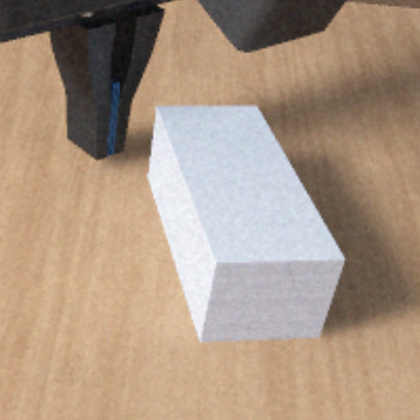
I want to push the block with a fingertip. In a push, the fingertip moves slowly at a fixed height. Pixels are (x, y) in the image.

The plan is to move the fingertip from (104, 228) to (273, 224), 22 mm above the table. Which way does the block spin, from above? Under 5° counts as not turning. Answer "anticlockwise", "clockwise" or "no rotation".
anticlockwise
